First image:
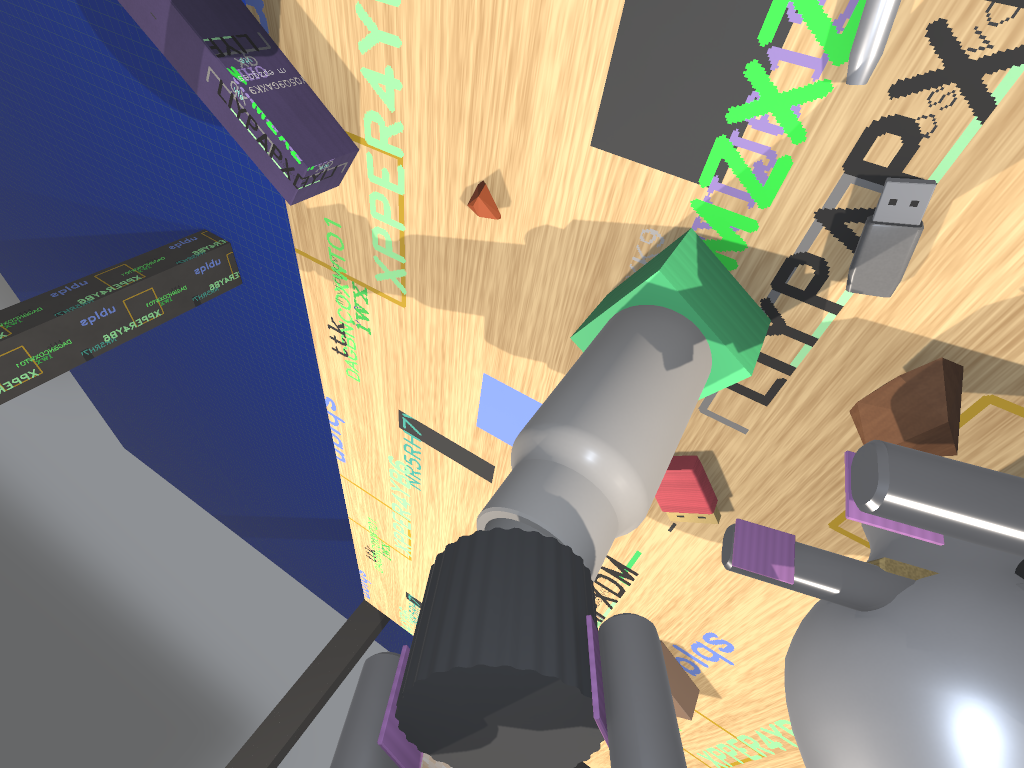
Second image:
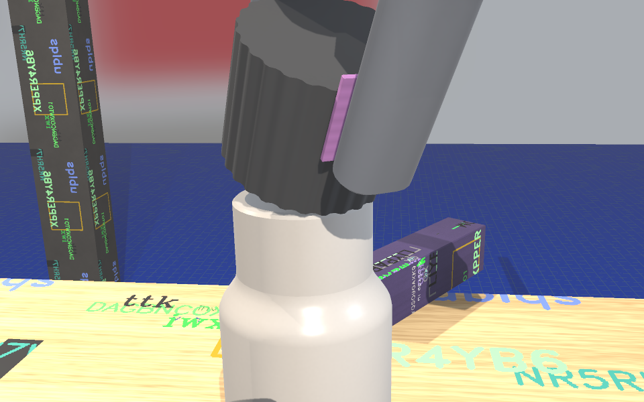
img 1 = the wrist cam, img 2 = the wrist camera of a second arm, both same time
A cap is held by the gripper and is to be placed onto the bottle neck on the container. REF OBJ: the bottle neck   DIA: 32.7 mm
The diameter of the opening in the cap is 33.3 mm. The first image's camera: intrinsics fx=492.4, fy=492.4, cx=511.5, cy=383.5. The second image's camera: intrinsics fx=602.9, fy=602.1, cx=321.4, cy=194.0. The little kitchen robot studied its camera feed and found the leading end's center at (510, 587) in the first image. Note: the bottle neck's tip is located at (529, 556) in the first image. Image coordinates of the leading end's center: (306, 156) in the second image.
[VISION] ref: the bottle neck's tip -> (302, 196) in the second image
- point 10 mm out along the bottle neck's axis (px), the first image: (508, 590)
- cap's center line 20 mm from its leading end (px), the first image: (504, 672)
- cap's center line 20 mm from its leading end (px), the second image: (323, 81)
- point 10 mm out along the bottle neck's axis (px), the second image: (301, 154)
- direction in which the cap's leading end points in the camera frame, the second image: [-0.20, 0.73, 0.65]
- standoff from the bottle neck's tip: 9.5 mm
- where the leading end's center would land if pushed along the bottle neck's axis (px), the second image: (307, 196)
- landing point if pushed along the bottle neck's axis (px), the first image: (530, 554)

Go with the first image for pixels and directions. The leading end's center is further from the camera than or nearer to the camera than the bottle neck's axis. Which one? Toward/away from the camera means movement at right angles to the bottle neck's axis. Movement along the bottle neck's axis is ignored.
nearer

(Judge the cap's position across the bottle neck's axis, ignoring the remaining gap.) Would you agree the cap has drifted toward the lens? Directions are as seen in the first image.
Yes

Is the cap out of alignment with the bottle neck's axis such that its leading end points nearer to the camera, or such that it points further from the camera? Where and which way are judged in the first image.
further

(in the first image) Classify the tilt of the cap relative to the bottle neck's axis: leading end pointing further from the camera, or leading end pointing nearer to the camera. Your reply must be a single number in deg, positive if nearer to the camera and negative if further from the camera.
-19

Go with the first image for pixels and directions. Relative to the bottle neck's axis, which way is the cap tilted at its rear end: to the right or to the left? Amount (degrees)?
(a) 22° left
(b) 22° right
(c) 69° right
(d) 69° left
b

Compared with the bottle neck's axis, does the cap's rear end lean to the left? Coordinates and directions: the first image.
no
